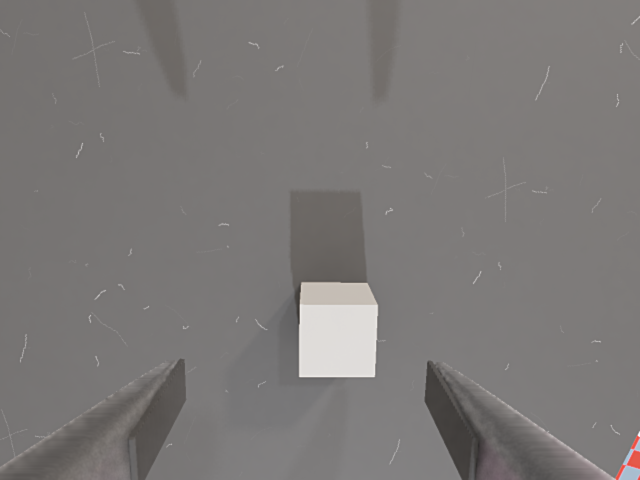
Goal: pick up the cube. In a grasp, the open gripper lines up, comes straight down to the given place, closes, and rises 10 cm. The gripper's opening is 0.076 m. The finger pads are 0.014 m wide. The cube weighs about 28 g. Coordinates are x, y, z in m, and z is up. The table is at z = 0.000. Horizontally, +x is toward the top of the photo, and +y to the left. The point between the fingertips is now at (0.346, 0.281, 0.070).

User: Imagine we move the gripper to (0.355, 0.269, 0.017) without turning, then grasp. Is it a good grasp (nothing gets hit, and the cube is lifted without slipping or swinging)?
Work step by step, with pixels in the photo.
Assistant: Open fingertips: (247, 295) and (420, 297)
Their height above the table: 0.017 m
Way in: clear.
The fingers overlap it by 0.015 m from their tips.
Width at the pads: 0.030 m
Once gripped, the pads press on it head-on.
Weight: about 28 g
Center of mass: (335, 326), 0.014 m horizontally from the middle of where it's gripped
The pads can hold that.
Answer: Yes

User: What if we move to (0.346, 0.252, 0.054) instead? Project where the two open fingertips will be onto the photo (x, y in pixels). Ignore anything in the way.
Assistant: (282, 354) and (493, 355)

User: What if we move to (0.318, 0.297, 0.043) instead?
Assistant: (167, 408) and (361, 409)

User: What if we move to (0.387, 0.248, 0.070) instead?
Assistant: (287, 251) and (538, 254)

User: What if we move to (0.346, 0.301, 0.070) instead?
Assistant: (120, 379) and (362, 381)

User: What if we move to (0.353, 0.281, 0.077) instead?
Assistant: (177, 366) and (432, 368)

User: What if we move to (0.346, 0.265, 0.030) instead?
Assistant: (253, 328) and (437, 330)

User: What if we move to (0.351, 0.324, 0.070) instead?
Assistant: (45, 363) and (291, 365)
